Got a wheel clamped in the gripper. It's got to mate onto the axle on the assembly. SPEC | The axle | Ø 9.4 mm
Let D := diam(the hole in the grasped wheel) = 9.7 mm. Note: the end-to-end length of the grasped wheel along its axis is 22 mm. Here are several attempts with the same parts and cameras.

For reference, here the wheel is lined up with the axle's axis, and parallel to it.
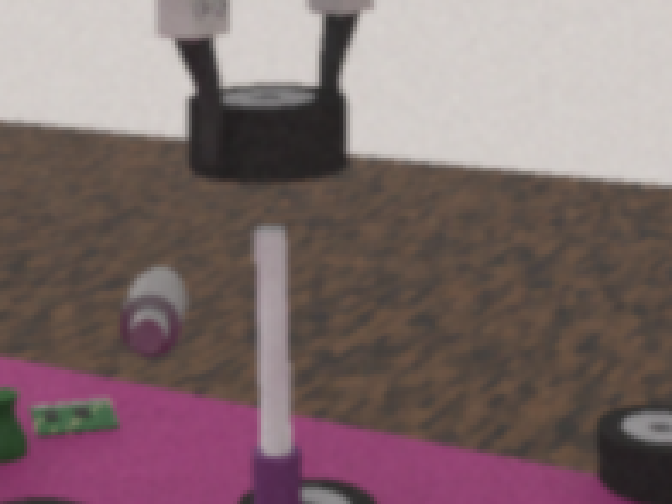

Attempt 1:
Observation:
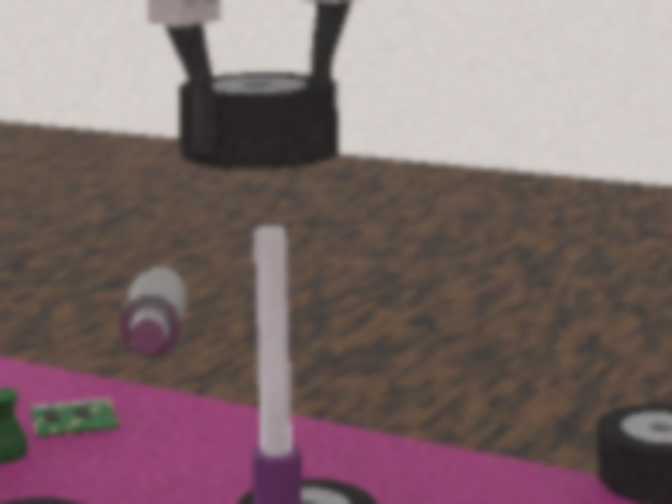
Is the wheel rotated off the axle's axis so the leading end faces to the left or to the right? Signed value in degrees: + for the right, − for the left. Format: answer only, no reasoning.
0
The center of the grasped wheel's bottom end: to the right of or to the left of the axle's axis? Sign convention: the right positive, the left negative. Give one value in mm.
-3
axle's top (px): (270, 229)
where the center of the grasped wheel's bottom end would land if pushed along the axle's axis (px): (261, 229)

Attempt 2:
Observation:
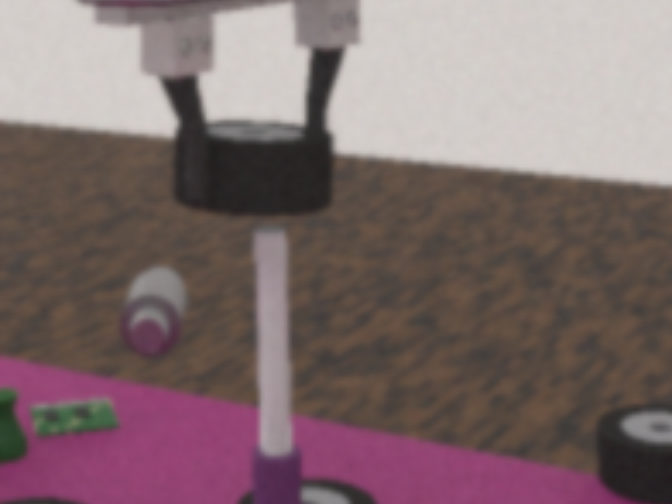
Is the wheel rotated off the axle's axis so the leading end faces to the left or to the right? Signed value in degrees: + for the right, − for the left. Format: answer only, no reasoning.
-4
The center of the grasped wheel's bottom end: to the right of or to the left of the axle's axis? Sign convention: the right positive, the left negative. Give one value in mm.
-5
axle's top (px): (270, 229)
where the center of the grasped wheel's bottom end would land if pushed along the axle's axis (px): (252, 229)

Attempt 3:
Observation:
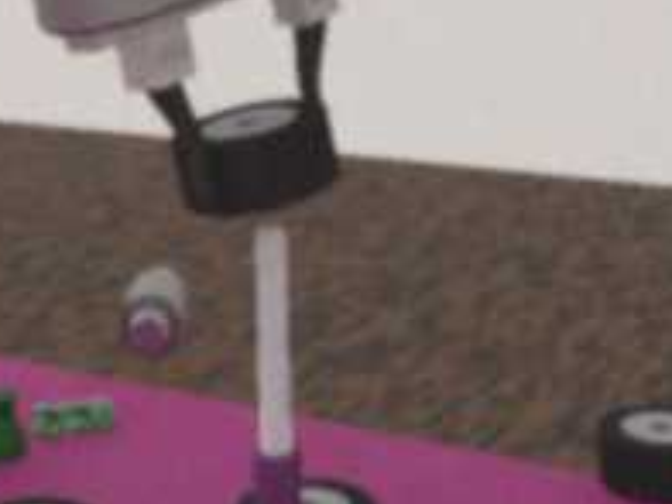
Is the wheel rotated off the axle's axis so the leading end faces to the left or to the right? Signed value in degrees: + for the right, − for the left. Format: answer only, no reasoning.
10
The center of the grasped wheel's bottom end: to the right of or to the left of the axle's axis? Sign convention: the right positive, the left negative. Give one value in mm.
-2
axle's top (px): (270, 229)
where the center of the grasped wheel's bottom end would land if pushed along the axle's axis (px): (263, 229)

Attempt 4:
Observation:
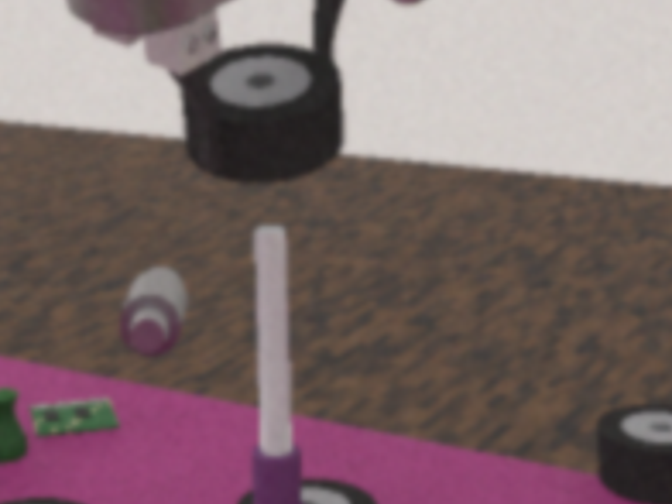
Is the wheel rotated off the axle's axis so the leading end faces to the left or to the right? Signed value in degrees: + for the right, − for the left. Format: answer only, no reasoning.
3
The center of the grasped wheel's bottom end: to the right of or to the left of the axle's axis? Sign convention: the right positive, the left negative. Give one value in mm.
-1
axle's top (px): (270, 229)
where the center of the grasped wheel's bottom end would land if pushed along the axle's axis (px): (267, 228)

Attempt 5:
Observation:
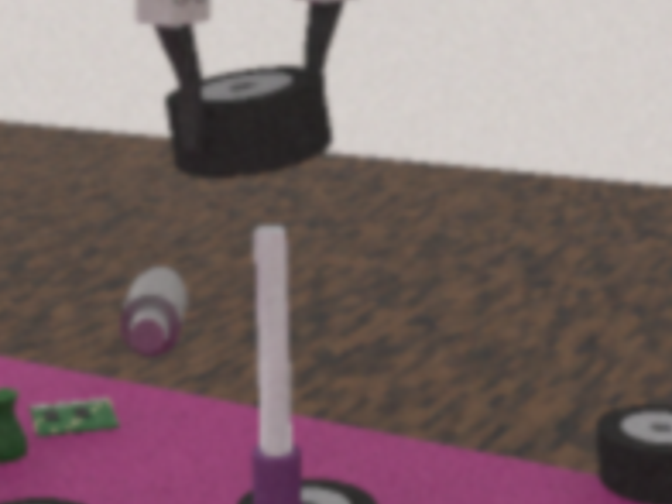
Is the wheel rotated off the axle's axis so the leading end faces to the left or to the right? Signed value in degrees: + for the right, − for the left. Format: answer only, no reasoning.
8
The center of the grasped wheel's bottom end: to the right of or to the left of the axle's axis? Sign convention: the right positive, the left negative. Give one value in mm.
-4
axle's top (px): (270, 229)
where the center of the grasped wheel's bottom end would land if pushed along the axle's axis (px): (256, 231)

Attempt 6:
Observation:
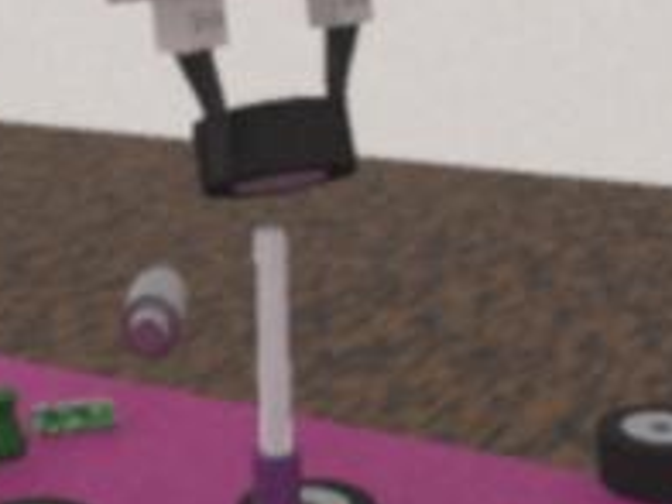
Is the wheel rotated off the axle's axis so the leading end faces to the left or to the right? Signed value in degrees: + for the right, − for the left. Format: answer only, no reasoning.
8
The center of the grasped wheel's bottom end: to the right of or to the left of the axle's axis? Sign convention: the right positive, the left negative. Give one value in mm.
4
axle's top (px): (270, 229)
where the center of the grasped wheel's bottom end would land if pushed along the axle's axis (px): (281, 228)

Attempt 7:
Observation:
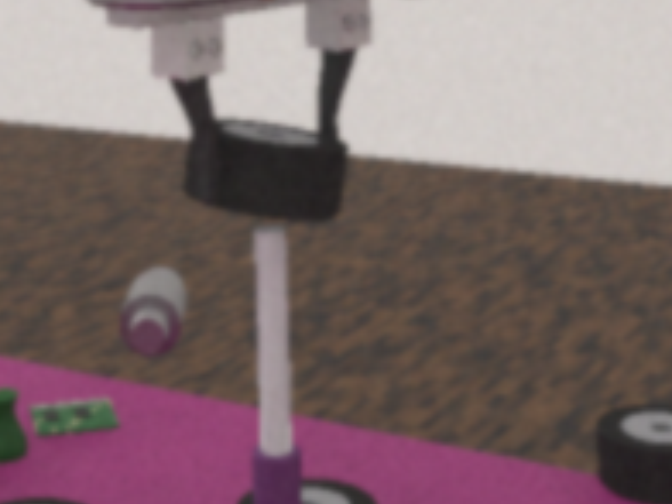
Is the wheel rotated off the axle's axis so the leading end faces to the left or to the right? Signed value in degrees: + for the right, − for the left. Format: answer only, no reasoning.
-10
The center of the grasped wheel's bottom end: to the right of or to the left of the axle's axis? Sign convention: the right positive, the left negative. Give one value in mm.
-3
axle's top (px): (270, 229)
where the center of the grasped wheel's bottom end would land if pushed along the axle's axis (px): (261, 228)
